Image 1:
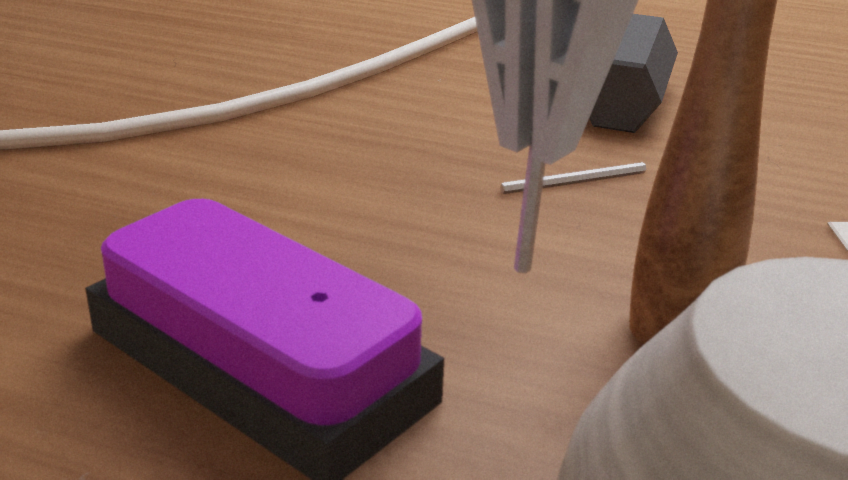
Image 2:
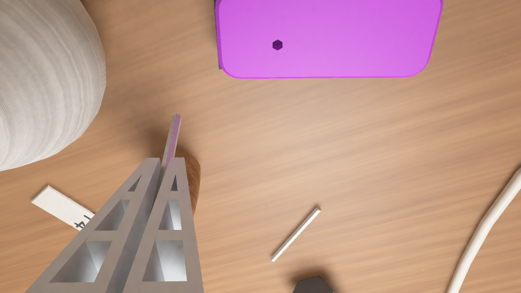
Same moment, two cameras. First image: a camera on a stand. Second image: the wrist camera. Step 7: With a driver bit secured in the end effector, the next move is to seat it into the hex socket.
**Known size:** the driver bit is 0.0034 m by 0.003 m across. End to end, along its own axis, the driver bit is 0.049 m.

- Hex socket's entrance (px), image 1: (319, 297)
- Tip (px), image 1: (522, 270)
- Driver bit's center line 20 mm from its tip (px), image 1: (534, 176)
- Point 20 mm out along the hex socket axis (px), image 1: (317, 213)
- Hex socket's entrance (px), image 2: (277, 45)
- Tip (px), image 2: (177, 117)
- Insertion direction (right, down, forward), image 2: [-0.01, -0.59, 0.81]
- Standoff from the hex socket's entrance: 12.1 mm
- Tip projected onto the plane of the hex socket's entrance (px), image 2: (182, 100)
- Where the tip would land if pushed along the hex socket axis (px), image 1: (517, 319)
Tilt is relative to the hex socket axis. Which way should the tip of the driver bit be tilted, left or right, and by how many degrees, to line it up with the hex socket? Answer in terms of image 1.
Right, 2 degrees
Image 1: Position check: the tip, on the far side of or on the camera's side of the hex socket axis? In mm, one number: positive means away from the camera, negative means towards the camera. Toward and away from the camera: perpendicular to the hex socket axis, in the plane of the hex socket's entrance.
-5.8
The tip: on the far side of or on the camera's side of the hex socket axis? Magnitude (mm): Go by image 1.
Camera's side, 5.8 mm
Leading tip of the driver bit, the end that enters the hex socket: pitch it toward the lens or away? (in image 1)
Away
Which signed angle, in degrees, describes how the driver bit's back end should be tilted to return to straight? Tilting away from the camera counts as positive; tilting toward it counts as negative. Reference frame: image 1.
-5°
